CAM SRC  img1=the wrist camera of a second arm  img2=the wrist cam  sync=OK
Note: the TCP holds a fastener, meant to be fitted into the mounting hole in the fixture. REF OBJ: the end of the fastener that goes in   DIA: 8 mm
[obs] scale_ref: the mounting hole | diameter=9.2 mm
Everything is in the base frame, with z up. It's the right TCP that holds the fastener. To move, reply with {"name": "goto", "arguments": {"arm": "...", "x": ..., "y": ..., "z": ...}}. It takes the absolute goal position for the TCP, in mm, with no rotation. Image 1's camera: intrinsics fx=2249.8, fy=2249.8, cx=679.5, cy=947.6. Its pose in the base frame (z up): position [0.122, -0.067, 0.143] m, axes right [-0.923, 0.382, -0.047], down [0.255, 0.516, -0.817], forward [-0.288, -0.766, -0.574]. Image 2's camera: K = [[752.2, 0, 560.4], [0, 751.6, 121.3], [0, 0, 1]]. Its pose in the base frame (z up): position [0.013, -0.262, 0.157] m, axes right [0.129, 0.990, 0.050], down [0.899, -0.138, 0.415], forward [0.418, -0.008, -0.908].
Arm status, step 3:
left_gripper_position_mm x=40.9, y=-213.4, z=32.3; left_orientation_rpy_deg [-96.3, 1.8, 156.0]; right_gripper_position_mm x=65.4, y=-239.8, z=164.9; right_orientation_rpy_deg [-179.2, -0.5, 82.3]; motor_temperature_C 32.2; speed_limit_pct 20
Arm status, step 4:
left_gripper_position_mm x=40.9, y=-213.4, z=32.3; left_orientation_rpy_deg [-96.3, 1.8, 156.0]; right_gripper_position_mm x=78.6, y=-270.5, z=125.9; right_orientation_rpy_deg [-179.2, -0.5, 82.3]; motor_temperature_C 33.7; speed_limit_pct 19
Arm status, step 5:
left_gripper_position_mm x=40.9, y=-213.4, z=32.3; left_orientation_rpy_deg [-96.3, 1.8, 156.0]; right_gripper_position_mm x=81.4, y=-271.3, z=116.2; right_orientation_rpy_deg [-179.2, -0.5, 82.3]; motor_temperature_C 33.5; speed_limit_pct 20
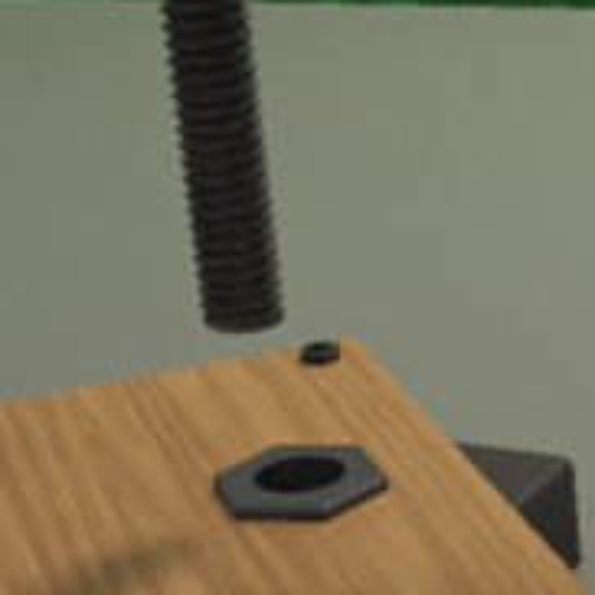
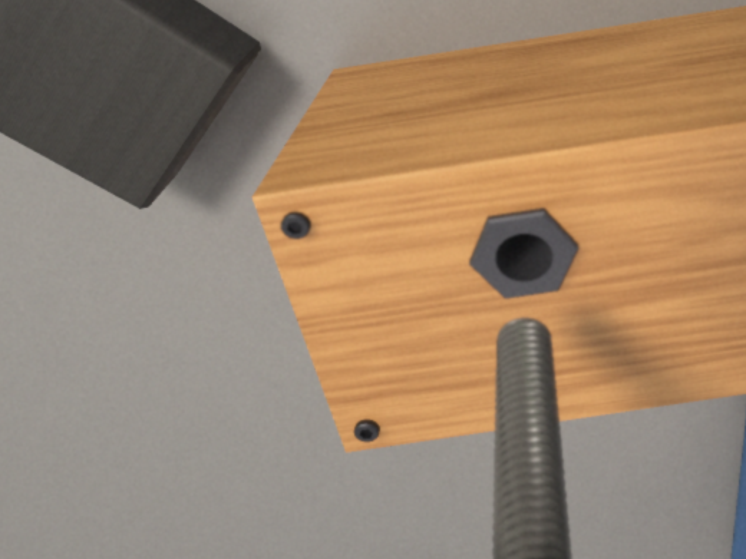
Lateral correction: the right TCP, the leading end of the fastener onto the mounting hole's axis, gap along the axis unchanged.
{"name": "goto", "arguments": {"arm": "right", "x": 78.6, "y": -270.8, "z": 116.2}}
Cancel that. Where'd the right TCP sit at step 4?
x=78.6, y=-270.5, z=125.9
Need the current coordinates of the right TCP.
x=81.4, y=-271.3, z=116.2
